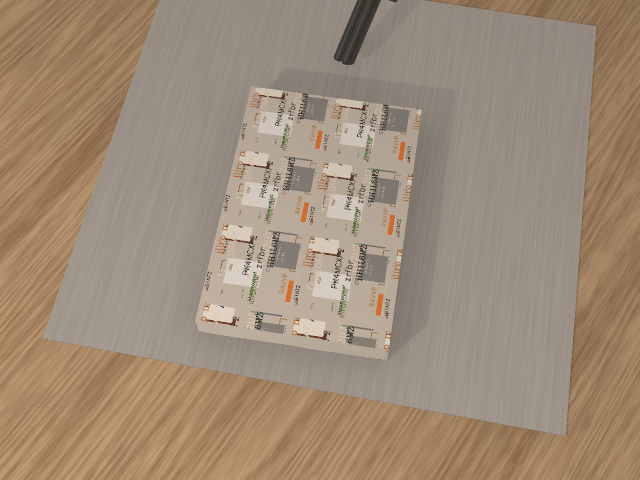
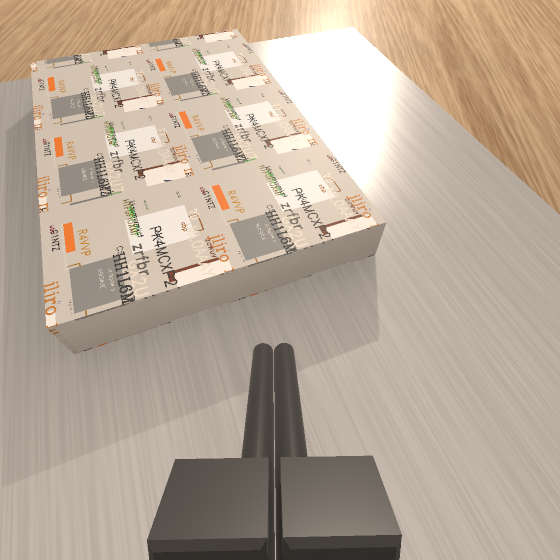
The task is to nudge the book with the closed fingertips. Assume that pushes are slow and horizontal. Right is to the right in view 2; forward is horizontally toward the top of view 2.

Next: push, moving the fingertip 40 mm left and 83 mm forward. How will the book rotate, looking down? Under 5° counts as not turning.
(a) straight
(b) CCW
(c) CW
a

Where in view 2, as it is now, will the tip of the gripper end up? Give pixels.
(190, 202)

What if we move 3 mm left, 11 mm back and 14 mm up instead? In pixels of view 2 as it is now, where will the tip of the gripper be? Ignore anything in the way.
(263, 386)
